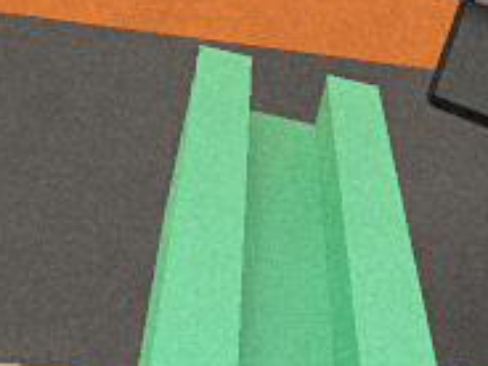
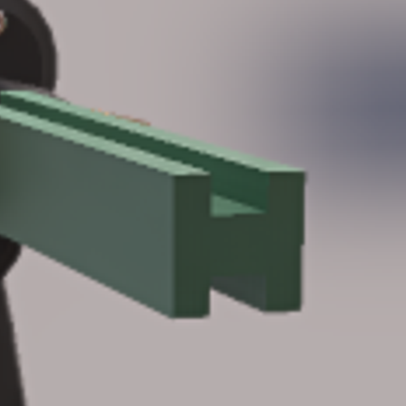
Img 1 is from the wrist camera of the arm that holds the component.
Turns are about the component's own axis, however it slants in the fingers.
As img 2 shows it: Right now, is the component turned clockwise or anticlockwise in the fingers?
anticlockwise

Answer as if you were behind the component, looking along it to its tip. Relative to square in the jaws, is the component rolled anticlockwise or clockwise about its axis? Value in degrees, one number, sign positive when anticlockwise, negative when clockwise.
-13

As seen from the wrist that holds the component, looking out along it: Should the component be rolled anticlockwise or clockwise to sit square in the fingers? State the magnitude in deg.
13° anticlockwise

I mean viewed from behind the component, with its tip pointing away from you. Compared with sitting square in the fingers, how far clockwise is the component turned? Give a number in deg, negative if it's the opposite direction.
+13
